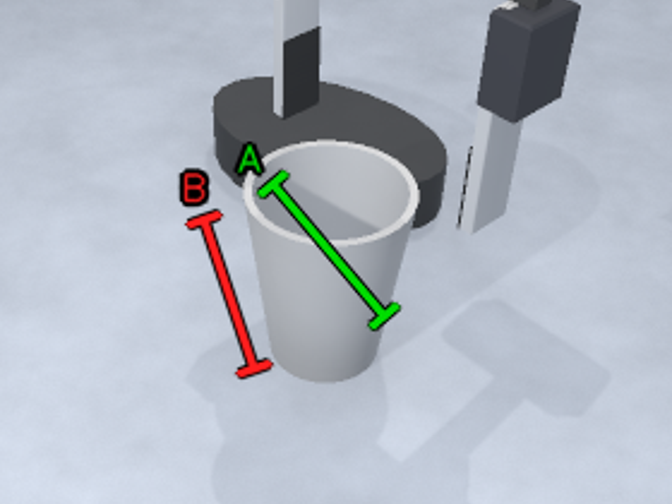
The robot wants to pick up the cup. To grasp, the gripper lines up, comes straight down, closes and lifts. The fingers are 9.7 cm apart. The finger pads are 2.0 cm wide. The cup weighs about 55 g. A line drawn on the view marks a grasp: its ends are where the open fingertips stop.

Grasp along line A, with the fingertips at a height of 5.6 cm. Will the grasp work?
Yes
